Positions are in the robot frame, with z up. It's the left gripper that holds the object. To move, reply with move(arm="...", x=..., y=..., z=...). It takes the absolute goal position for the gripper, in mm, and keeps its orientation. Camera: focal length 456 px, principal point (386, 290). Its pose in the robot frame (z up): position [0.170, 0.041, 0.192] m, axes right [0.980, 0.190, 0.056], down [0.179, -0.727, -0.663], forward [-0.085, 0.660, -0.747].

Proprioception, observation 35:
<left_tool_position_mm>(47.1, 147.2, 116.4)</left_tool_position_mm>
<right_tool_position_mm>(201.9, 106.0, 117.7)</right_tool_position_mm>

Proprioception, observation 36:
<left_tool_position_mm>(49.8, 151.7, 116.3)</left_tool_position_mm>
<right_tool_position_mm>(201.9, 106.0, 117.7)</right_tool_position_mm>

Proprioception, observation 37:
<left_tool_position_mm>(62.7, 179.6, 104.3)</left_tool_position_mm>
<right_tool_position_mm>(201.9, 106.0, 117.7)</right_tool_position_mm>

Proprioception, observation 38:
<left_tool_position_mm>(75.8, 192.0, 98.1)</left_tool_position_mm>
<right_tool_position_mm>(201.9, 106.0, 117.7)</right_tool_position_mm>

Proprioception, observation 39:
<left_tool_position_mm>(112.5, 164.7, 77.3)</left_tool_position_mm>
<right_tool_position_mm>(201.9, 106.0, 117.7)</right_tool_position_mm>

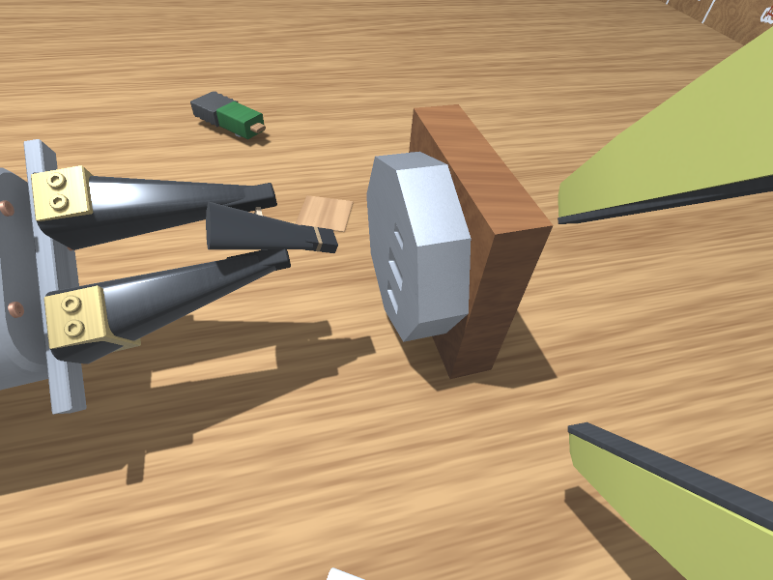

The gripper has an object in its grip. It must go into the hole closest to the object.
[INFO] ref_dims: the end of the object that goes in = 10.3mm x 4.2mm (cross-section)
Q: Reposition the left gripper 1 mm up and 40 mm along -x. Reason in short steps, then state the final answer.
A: Now at (112.5, 164.7, 77.3)
Move by (-40.0, 0.0, 1.0)
x: 112.5 - 40.0 = 72.5
y: 164.7 + 0.0 = 164.7
z: 77.3 + 1.0 = 78.3
=> move(arm="left", x=72.5, y=164.7, z=78.3)
